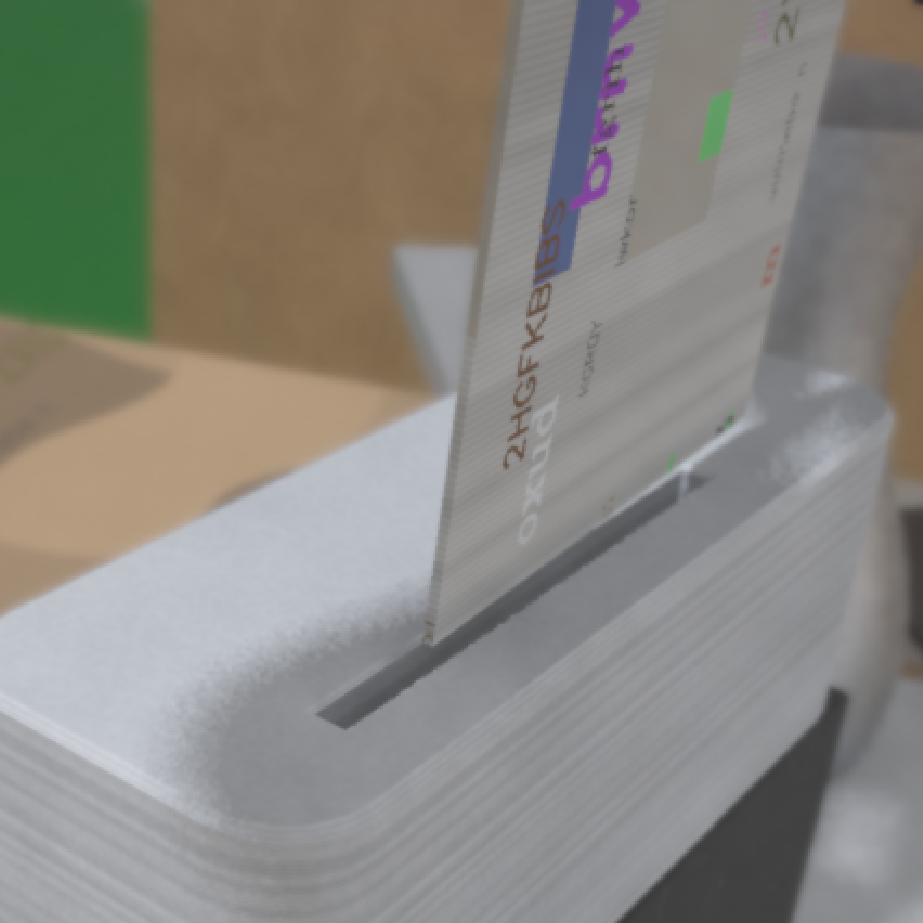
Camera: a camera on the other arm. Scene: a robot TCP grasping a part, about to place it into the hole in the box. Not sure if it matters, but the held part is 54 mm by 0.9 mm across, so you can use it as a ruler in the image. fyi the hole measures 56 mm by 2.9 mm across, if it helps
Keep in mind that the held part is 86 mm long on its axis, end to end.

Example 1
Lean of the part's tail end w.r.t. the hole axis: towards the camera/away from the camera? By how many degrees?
3° towards
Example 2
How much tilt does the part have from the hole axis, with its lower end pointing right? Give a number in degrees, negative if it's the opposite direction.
-2
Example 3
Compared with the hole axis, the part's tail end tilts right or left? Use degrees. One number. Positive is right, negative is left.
2
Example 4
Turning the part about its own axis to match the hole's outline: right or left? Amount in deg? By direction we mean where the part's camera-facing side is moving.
1° left
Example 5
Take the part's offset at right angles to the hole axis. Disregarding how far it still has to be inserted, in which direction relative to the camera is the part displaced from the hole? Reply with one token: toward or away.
away
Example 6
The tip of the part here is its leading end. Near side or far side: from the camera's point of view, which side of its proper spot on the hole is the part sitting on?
Far side
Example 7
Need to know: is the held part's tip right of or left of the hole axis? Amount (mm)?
4.6 mm right
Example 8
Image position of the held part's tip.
(603, 517)
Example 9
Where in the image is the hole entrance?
(540, 575)
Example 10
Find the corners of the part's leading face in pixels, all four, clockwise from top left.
(432, 636), (728, 421), (737, 424), (442, 641)
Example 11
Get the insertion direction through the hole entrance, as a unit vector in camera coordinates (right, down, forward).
[-0.07, 0.86, 0.51]
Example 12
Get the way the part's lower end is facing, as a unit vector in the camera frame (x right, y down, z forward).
[-0.10, 0.83, 0.55]
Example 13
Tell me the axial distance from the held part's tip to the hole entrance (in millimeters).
1.6
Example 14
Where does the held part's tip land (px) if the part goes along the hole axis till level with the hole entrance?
(601, 533)
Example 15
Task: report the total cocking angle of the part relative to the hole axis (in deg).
3
